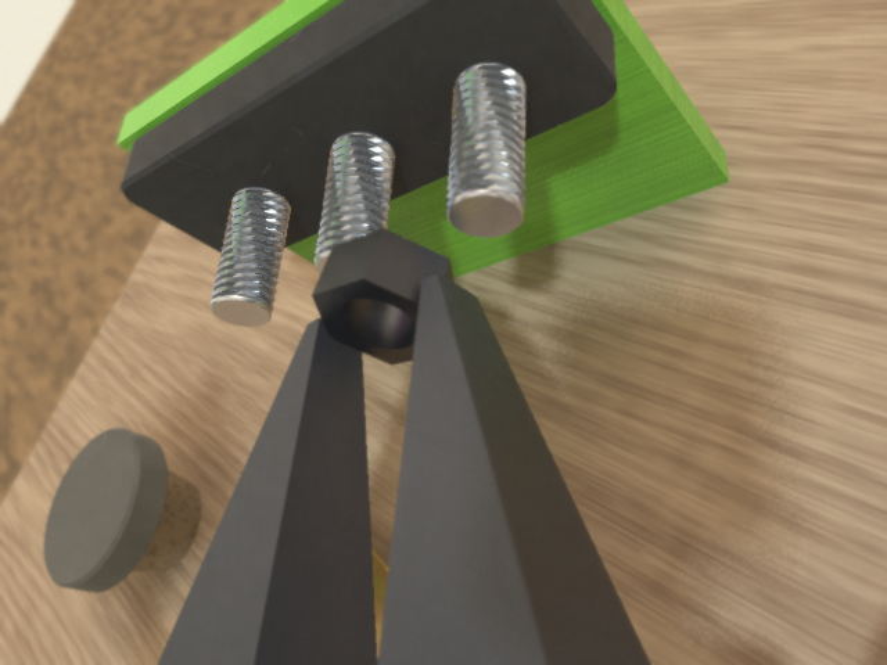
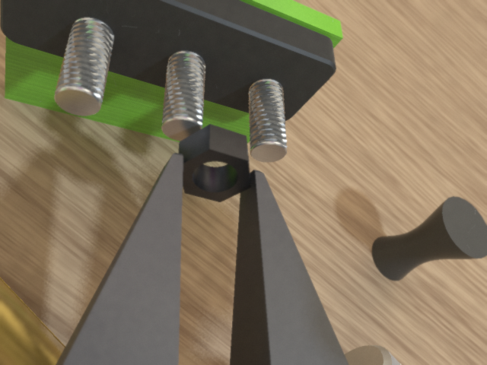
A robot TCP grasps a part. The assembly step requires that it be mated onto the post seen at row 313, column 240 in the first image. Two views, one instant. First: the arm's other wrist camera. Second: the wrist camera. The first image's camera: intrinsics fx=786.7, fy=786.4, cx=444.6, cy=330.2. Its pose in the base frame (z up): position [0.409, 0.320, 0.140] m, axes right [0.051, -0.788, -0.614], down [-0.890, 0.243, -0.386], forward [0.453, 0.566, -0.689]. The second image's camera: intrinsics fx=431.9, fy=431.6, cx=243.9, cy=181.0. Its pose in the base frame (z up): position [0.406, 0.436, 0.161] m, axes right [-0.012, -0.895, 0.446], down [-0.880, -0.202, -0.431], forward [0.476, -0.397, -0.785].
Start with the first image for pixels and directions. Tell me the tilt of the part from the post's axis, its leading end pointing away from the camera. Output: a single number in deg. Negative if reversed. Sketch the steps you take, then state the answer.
If it were straight, the part would be seen about 59° from end-on
It's seen about 54° from end-on
Its back end leans 59 - 54 = 5° toward the camera, so its leading end points away from the camera
=> 5

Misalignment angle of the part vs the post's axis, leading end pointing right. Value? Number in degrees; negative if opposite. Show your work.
Leading end at [397, 274]
10 mm back along its center line: [379, 324]
If it were straight, that would be at [391, 330]
The difference has a component of 13.9 px left
At about 6.48 px/mm, that's 13.9 / 6.48 = 2.1 mm
Its back end leans asin(2.1 / 10) = 12° that way, so its leading end points right
=> 12

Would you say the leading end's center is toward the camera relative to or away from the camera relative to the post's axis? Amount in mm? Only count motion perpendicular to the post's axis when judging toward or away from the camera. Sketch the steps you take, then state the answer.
The first image: leading end at [397, 274], post at [240, 313]
The second image: leading end at [215, 151], post at [77, 103]
Let g be the gap along the axis, d the offset away from the first image's camera, and s the offset to the right in the first image
s ≈ 25.5 mm
In the first image it looks -10.8 mm out along the axis: 0.9 g + 0.44 d - 0.04 s = -10.8
In the second image it looks 39.3 mm across the axis (right is positive): -0.78 d + 0.62 s = 39.3
Solving: g = 3.9 mm, d = -30.1 mm
=> Toward, 30.1 mm

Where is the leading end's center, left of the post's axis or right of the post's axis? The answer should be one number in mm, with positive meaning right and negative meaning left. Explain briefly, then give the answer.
Leading end at [397, 274], post at [240, 313]
Gap along the axis ≈ 3.8 mm
Pushed straight on, it lands at [398, 254]
Its miss has a component of 146.9 px right
Scale that way ≈ 5.75 px/mm
Offset = 146.9 / 5.75 = 25.5 mm
=> 25.5
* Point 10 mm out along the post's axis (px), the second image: [70, 134]
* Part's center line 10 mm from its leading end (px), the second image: [215, 177]
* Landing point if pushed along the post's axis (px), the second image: [215, 141]
